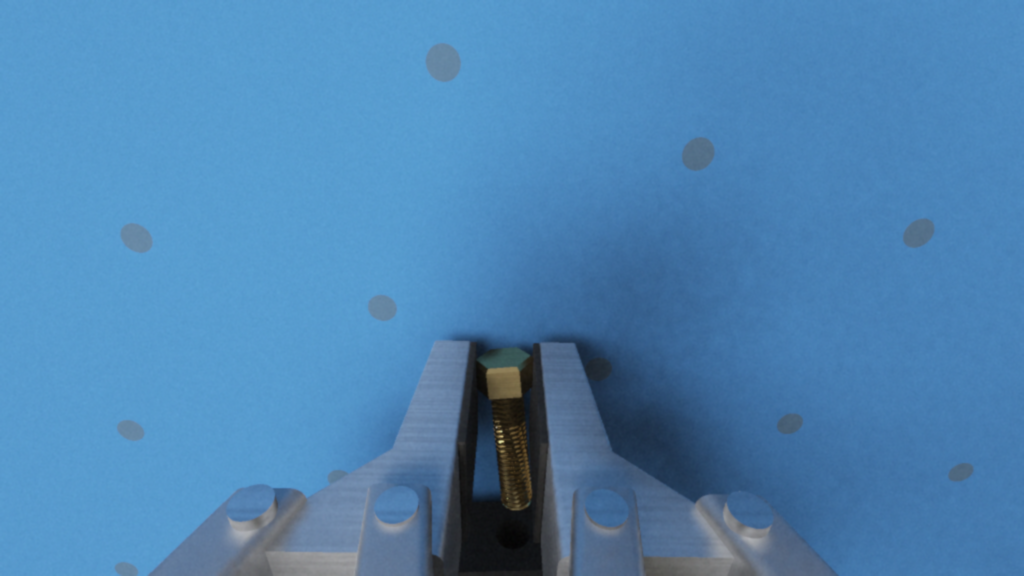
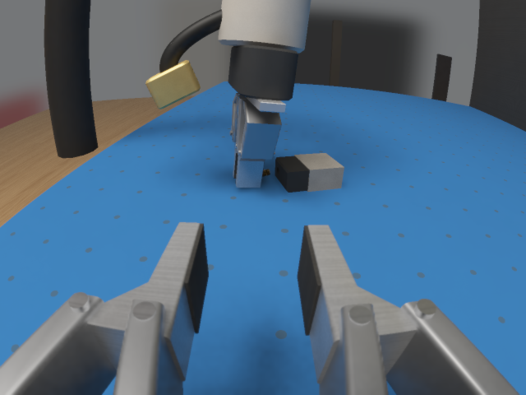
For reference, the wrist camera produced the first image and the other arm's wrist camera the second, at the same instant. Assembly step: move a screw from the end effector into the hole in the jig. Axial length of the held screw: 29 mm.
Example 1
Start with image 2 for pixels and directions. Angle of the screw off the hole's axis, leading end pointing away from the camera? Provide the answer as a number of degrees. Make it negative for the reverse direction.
0.3
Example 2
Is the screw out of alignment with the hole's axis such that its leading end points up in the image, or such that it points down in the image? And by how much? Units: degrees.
7.5 deg up
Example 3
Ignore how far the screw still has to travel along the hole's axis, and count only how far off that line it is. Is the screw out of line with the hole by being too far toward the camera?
No
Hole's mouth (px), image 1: (513, 534)
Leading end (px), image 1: (516, 499)
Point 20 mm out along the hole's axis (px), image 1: (510, 452)
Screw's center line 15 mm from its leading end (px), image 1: (510, 429)
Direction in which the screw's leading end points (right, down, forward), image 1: [0.08, 0.96, 0.27]
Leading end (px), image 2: (269, 172)
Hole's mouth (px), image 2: (277, 170)
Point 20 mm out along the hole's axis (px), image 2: (255, 172)
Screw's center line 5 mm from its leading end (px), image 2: (263, 173)
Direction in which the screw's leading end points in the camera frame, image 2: [0.95, -0.23, 0.23]
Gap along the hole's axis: 7.8 mm
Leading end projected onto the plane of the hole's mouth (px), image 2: (277, 171)
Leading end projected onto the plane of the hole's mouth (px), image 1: (517, 529)
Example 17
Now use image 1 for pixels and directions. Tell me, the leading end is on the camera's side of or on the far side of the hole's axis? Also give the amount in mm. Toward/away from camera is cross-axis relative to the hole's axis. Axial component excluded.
0.9 mm to the far side
